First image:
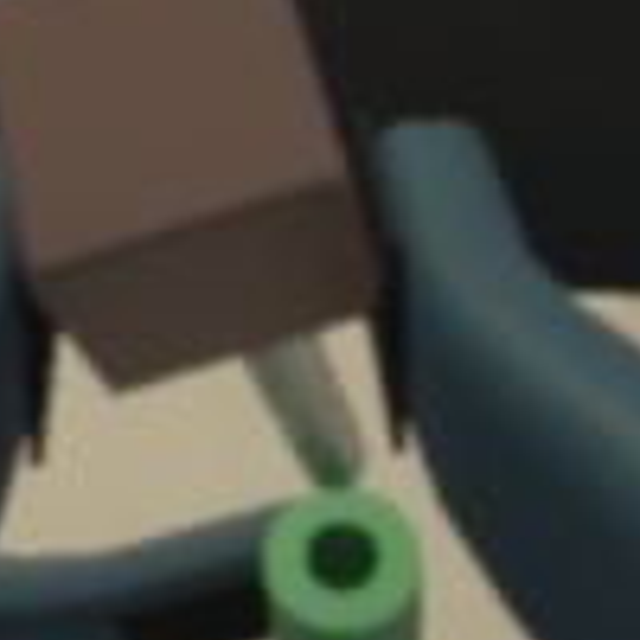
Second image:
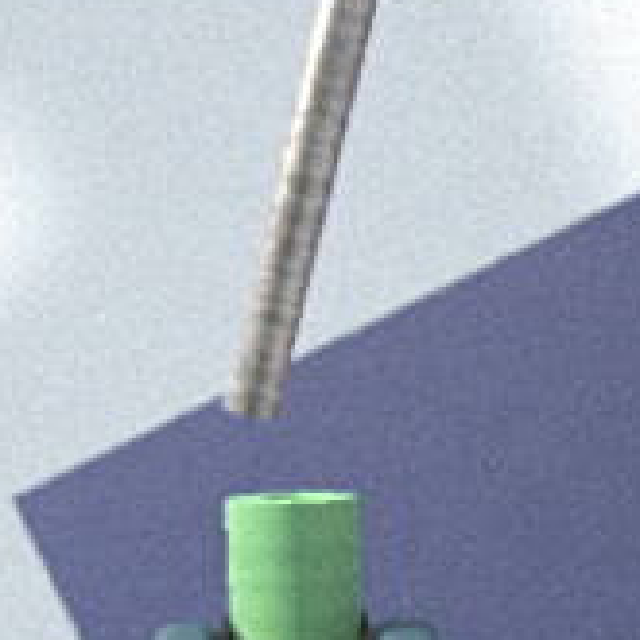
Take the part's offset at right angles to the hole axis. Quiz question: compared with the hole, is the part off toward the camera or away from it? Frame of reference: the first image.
Away from it
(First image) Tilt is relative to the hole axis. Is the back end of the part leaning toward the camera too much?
Yes
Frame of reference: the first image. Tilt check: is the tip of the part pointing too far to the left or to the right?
right
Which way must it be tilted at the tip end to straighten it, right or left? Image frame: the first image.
left
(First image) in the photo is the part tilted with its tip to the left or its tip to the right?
right
